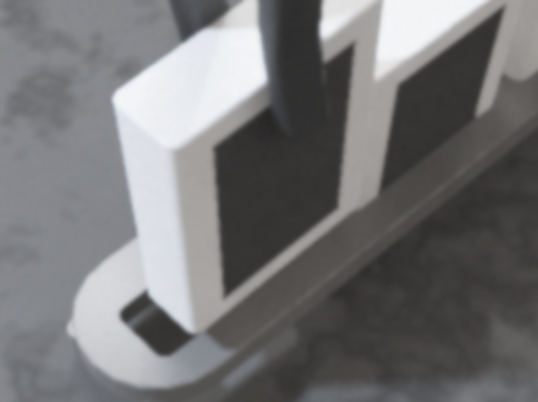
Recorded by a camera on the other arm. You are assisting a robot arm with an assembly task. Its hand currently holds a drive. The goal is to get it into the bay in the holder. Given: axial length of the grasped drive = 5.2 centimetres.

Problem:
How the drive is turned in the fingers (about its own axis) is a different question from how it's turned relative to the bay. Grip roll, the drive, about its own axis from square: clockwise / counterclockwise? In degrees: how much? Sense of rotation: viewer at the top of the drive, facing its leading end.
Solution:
0°

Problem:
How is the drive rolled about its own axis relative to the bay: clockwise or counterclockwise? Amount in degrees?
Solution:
0°

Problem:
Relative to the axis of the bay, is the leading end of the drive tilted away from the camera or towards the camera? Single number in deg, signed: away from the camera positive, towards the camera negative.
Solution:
1

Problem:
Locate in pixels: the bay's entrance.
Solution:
[223, 272]

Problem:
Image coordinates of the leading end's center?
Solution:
[255, 246]

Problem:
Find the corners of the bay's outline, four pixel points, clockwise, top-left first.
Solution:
[113, 313], [278, 189], [330, 231], [163, 362]

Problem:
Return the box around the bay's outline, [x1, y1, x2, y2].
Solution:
[113, 189, 330, 362]

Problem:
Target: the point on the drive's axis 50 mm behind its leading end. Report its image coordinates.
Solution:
[252, 50]

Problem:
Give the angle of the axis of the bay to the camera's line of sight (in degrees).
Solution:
36°

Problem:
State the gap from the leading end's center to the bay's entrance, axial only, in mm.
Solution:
7.1 mm

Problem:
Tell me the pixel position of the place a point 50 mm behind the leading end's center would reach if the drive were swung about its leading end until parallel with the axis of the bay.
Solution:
[259, 44]

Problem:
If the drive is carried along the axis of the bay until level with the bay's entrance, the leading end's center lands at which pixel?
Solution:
[254, 268]

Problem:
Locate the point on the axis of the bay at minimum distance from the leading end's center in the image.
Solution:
[222, 250]
